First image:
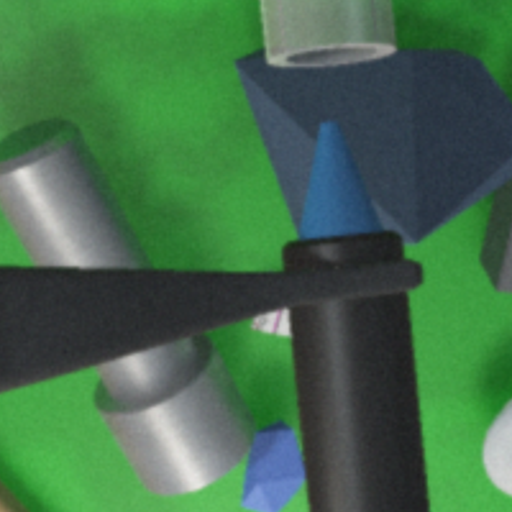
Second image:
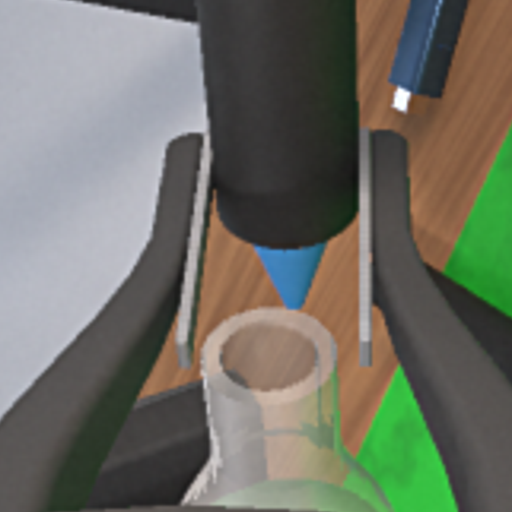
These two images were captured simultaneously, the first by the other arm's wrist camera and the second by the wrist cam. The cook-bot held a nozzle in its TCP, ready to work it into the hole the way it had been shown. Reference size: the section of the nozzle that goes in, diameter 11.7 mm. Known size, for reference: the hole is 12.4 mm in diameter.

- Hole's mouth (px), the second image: [268, 354]
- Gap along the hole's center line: 8 mm
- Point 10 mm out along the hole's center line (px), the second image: [264, 296]
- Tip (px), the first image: [329, 122]
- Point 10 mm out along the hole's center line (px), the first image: [340, 132]
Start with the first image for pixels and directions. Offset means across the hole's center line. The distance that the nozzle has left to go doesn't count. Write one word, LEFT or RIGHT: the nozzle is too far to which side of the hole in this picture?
LEFT
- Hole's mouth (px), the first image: [332, 55]
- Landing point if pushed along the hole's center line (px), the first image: [322, 60]
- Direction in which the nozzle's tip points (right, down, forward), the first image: [-0.10, -0.99, -0.05]
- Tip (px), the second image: [294, 303]
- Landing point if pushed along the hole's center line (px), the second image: [297, 352]
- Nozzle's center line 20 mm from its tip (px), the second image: [286, 175]
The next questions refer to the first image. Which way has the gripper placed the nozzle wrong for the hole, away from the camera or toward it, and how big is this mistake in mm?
Away from the camera, 3 mm.
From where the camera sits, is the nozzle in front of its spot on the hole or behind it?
behind
